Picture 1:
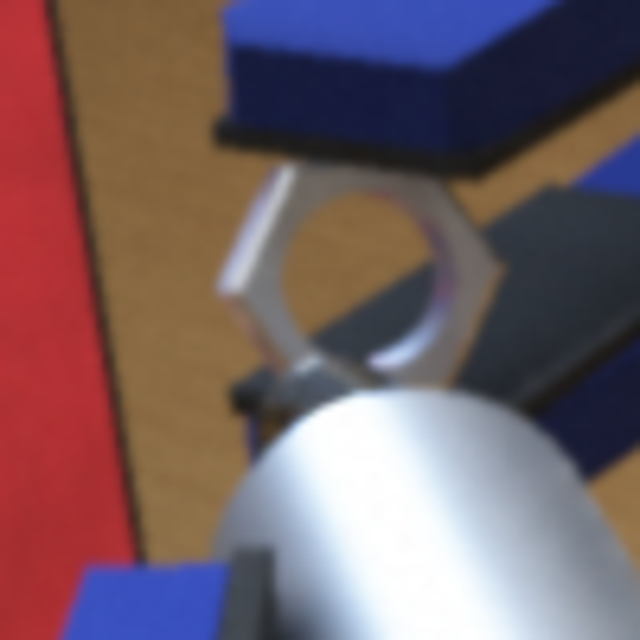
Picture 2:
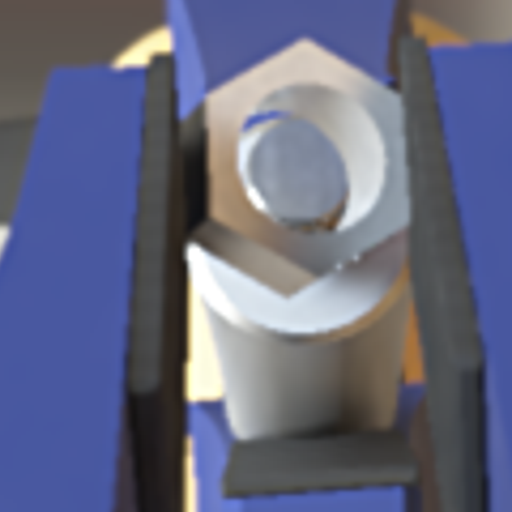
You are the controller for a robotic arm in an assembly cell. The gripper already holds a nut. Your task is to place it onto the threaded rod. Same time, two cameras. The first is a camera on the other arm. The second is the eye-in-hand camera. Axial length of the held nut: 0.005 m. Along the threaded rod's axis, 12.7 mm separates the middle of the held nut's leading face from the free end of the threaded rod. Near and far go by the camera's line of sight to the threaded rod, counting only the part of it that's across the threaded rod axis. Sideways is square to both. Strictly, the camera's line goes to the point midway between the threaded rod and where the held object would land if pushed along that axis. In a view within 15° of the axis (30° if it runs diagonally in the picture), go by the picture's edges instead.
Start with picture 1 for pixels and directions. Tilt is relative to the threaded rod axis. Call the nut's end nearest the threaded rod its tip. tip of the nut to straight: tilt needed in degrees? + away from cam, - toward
+17°
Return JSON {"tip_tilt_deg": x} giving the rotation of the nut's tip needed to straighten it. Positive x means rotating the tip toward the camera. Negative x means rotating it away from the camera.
{"tip_tilt_deg": -17}
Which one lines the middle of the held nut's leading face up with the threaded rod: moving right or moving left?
left
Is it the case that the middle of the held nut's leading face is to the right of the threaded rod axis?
yes
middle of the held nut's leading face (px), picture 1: (369, 278)
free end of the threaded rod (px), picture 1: (332, 429)
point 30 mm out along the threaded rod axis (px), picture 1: (212, 184)
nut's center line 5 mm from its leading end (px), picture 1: (351, 277)
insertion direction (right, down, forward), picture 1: [0.27, 0.33, -0.90]
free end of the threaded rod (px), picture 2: (301, 169)
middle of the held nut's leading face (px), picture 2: (278, 183)
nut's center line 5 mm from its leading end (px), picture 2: (311, 157)
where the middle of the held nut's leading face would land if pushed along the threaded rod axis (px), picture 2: (283, 241)
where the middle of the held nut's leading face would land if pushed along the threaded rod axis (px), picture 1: (432, 389)
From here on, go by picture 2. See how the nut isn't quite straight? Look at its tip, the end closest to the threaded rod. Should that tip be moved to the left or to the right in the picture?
Right
